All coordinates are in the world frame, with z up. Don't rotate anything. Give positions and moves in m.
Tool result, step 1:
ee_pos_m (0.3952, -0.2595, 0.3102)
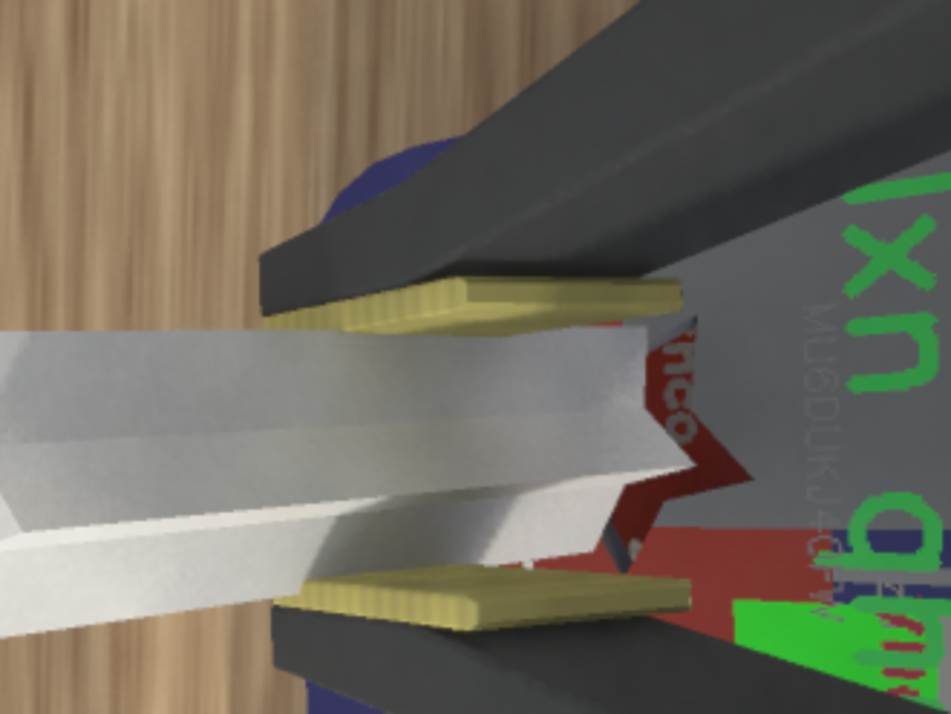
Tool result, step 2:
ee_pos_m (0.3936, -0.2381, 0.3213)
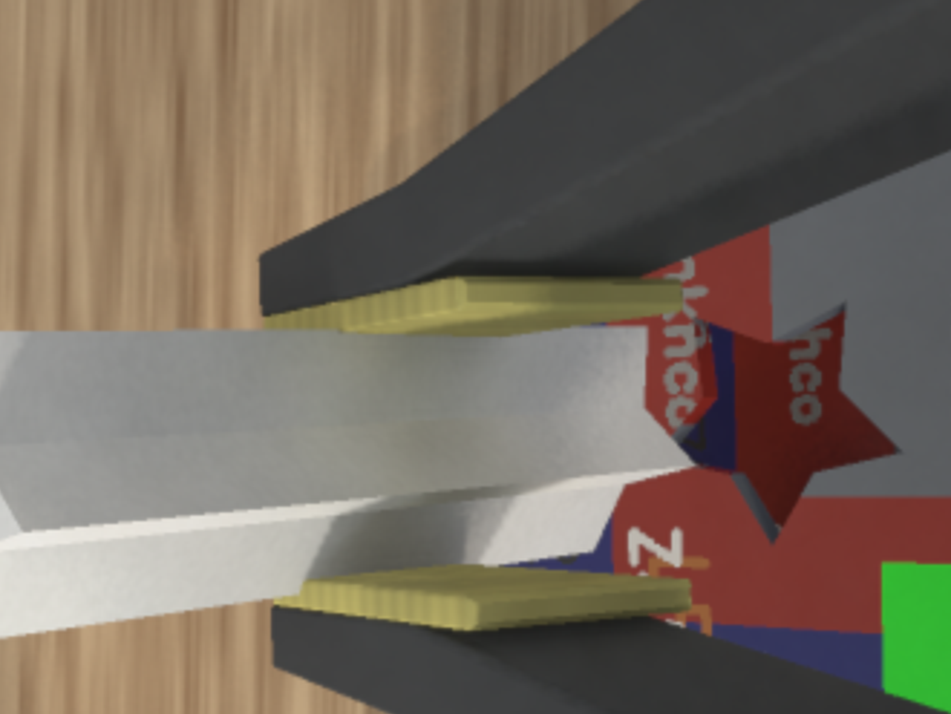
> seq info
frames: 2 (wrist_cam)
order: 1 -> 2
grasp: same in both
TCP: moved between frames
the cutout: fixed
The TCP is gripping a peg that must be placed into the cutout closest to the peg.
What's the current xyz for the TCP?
(0.3936, -0.2381, 0.3213)
